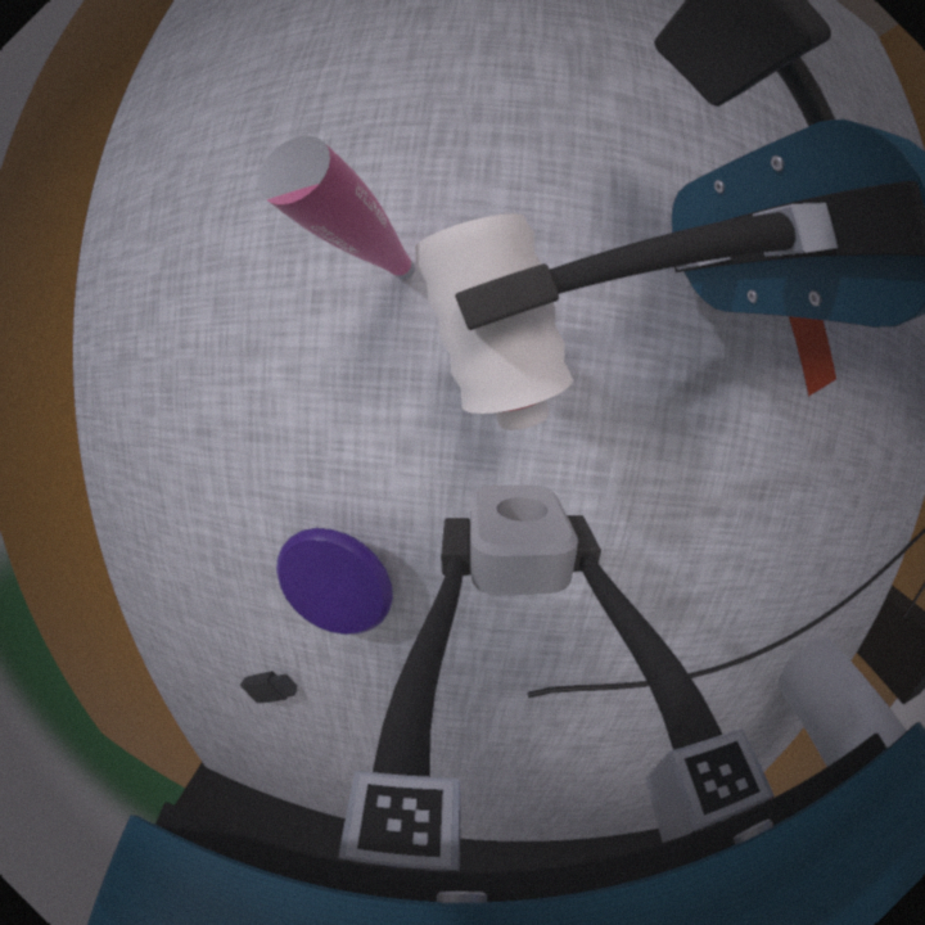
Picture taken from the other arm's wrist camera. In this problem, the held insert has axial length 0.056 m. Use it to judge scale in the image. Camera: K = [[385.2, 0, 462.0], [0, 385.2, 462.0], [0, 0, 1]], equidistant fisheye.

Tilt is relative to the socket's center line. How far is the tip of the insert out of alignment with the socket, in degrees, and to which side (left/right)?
15.4 degrees, right
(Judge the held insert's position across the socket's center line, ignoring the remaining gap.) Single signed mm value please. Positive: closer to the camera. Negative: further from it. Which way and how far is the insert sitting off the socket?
-2.4
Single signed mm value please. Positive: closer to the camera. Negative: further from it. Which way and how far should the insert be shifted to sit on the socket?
2.4
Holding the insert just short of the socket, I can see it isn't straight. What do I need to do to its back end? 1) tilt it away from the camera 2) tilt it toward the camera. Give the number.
1
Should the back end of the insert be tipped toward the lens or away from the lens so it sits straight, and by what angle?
Away from the lens, 6.1°
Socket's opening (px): (522, 508)
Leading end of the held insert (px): (524, 419)
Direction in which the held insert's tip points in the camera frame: [0.29, 0.87, 0.39]
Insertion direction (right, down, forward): [0.01, 0.93, 0.35]
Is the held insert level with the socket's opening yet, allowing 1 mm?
No
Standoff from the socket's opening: 2.84 cm
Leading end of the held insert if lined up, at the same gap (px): (526, 421)
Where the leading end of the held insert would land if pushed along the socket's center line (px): (520, 505)
